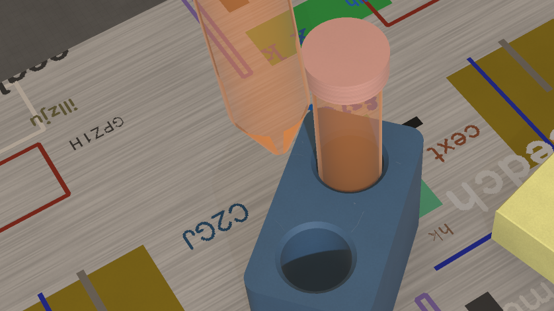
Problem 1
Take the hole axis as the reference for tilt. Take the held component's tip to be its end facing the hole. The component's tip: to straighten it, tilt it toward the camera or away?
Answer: Away, by 2.4°.
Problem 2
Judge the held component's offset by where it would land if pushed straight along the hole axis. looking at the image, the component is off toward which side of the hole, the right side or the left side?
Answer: the left side
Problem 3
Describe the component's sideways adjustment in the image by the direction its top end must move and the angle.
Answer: Right, 3.9°
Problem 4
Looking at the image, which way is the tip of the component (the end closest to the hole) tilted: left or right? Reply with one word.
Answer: right
